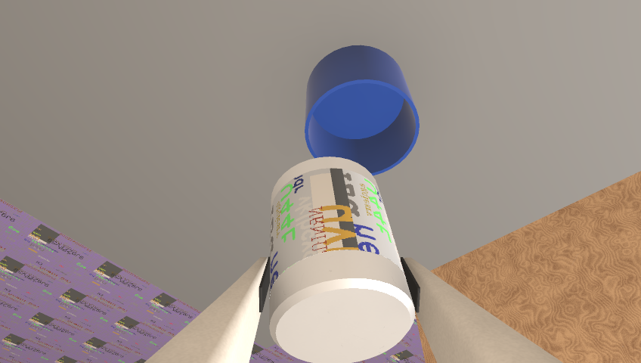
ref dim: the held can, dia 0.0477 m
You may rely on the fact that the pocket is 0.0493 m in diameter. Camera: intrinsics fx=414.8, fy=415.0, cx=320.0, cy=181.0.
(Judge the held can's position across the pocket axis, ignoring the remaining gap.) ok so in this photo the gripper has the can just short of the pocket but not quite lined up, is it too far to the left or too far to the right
too far to the left
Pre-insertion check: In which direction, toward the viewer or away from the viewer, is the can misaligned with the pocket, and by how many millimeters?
Away from the viewer, 17.2 mm
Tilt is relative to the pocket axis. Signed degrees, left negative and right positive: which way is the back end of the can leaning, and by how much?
+4°
